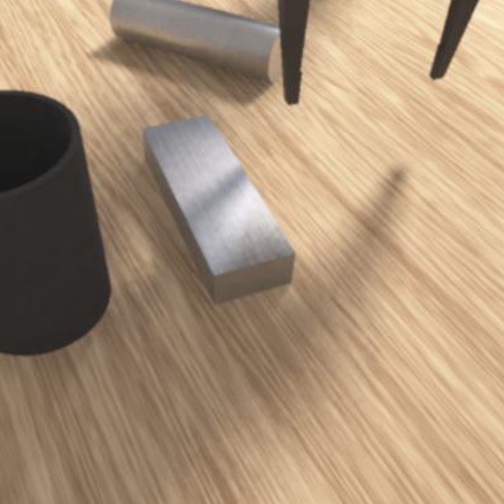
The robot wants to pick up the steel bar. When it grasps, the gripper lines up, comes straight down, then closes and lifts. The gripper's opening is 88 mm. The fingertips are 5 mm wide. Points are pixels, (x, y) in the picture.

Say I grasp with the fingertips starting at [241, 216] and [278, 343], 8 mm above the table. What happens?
A finger hits the steel bar on the way in.
